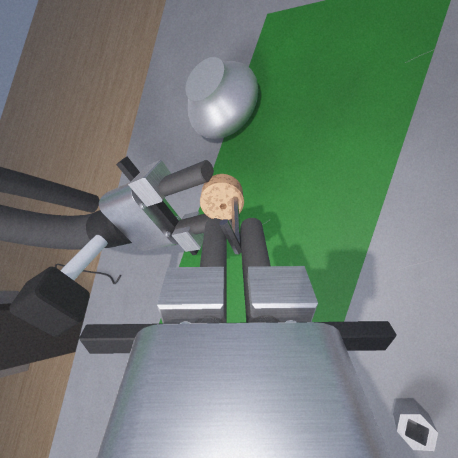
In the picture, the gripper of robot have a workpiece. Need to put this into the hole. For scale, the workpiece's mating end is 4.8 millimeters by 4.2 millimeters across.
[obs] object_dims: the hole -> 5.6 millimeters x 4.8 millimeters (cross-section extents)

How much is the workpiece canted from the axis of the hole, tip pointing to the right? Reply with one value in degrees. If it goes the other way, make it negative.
0
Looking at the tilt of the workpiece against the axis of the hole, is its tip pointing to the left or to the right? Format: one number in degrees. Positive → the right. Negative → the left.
0
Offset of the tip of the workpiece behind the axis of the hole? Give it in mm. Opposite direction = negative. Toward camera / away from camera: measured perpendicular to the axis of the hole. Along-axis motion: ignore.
-6
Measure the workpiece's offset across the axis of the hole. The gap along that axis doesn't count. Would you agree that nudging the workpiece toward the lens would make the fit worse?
Yes
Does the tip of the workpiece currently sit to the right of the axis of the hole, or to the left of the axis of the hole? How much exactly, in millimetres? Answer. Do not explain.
8 mm right
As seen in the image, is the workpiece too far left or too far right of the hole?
Too far right
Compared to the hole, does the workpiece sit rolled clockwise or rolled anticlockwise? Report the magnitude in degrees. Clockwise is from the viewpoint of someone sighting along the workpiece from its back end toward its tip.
Hard to tell from this view: somewhere between 29° clockwise and 12° anticlockwise. I'd look again from closer, or from another side.
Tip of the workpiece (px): (234,198)
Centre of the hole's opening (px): (223,206)
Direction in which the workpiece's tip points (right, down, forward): [0.00, -0.60, 0.80]
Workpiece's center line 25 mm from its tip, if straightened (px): (235,218)
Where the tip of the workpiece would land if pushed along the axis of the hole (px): (234,198)
